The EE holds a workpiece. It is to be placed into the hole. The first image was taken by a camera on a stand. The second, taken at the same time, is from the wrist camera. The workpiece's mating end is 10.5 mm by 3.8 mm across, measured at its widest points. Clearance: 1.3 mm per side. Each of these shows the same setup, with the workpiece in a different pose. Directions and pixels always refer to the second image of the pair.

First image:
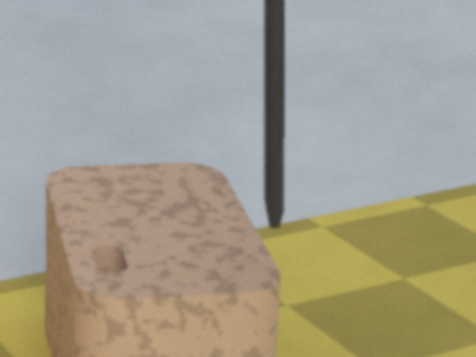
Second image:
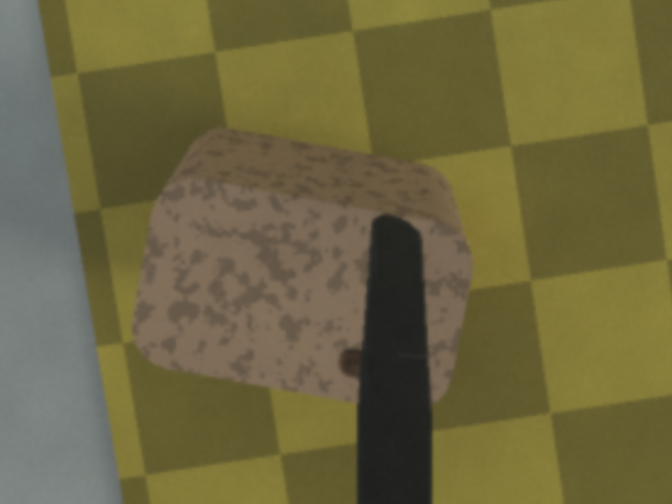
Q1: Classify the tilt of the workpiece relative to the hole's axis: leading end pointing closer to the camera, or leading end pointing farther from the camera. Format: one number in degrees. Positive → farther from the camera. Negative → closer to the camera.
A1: -2

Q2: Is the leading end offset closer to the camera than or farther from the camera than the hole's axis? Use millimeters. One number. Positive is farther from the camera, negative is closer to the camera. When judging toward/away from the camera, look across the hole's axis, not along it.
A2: -32.9

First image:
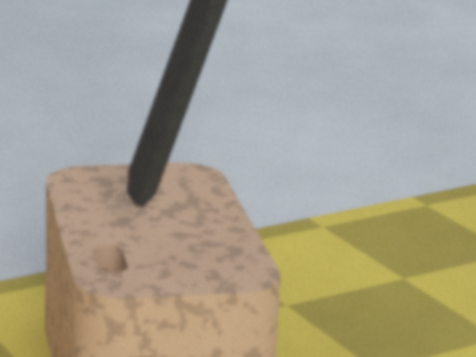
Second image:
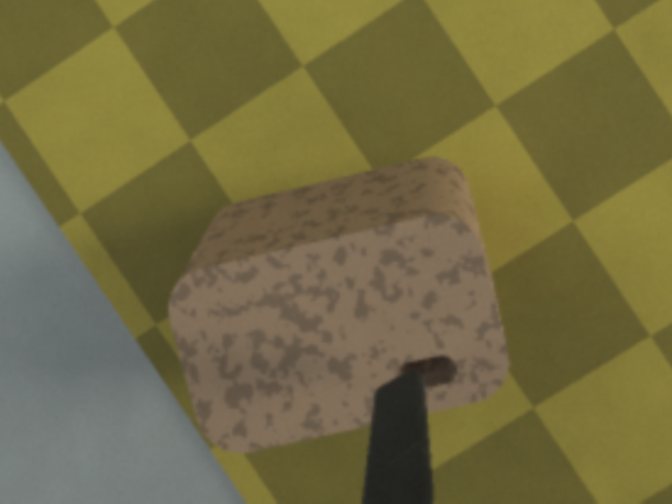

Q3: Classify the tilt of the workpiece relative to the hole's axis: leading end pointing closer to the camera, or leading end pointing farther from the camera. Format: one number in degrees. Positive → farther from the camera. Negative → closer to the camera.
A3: +17

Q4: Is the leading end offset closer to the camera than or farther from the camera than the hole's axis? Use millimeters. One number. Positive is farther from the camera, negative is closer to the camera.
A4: -4.5

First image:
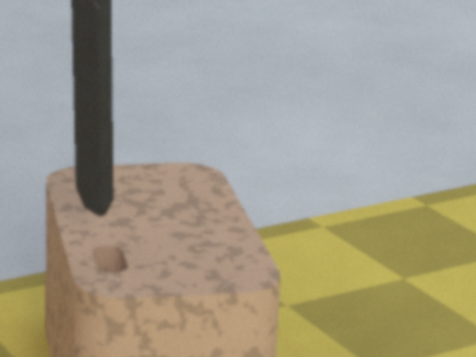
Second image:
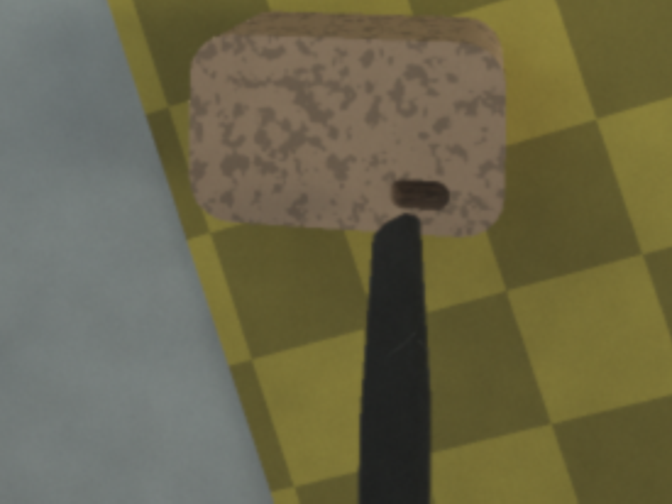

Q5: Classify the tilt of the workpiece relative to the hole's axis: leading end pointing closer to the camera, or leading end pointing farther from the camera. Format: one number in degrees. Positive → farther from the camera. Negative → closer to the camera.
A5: -1

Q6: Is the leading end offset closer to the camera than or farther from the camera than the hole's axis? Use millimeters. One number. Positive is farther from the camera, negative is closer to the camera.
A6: +3.5
